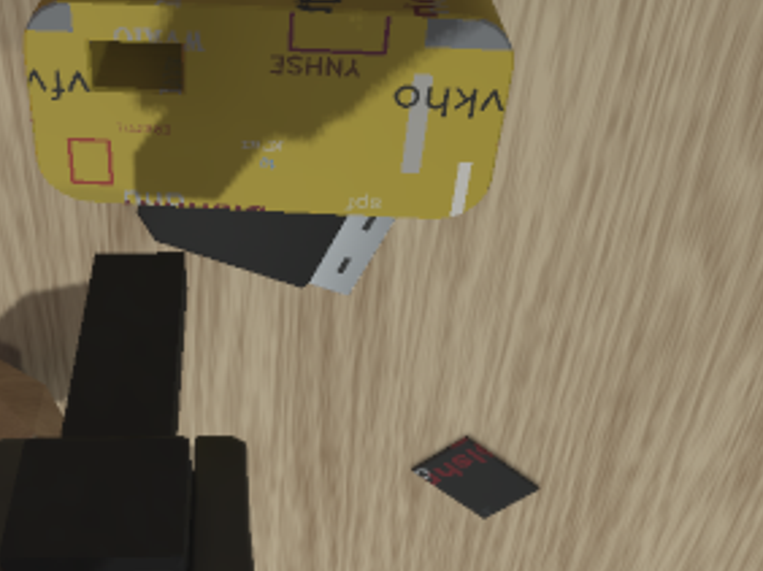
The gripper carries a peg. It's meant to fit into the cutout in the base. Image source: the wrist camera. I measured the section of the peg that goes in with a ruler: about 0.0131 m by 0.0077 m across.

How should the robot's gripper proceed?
Tilt the peg's back end 4 deg left and 3 deg towards the camera, pivoting on its tip. Twist it 2 deg clockwise, as seen from its back end. Move the peg 0.82 cm left and 2.64 cm towards the camera. Then slide it straight in.

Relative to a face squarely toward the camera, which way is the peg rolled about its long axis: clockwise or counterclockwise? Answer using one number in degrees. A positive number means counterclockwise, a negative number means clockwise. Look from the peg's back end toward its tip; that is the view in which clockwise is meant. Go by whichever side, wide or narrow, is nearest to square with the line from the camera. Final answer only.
10

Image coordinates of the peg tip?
(141, 271)

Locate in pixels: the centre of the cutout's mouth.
(135, 67)

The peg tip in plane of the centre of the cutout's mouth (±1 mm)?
no

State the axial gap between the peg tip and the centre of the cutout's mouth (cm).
1.25 cm

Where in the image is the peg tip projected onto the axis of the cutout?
(120, 116)

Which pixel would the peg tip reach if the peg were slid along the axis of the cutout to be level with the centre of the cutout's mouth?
(153, 214)
